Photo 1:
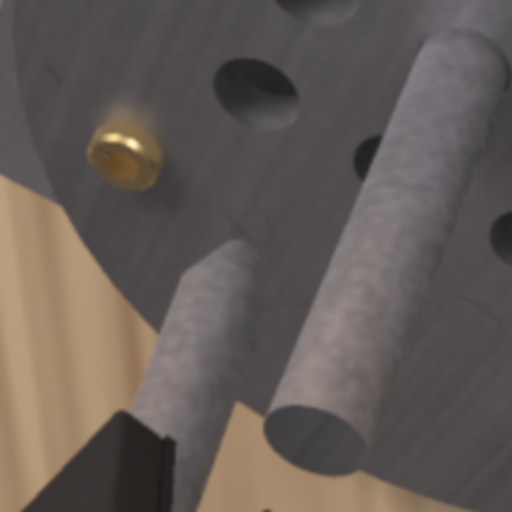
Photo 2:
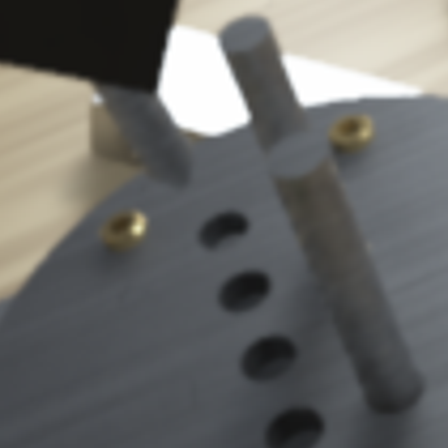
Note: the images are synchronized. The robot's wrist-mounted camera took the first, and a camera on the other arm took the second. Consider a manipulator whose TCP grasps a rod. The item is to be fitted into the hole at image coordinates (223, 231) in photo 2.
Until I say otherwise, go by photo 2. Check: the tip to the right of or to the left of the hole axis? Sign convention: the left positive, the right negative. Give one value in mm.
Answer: 2
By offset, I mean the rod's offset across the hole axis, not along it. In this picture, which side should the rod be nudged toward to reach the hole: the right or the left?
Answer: It should be nudged toward the right.
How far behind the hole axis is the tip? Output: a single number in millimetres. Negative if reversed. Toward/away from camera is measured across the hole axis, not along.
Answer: -3
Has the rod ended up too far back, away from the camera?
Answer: No
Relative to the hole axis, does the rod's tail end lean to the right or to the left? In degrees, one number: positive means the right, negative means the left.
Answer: -5
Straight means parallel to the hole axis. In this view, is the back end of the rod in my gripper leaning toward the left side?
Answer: Yes
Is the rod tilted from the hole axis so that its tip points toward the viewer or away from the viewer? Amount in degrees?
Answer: 4 degrees away
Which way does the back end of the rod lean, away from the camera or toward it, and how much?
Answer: Toward the camera, 4 degrees.
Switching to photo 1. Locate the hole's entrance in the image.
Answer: (256, 94)
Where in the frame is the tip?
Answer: (241, 251)
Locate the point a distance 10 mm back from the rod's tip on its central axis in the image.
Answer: (193, 380)
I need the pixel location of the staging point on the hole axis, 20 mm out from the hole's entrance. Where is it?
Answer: (148, 316)
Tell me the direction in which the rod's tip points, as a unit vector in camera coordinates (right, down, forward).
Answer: [0.27, -0.84, 0.46]
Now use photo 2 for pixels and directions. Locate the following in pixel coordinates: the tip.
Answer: (182, 181)
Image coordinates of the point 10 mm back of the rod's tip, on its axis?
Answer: (144, 118)
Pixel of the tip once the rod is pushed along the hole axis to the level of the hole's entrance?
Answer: (217, 256)
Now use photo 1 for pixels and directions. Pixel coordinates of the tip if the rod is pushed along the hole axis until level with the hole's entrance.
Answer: (295, 134)
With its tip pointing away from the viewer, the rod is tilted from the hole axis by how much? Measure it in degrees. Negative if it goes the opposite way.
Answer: -5
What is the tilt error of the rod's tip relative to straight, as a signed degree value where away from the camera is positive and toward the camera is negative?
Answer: -5°
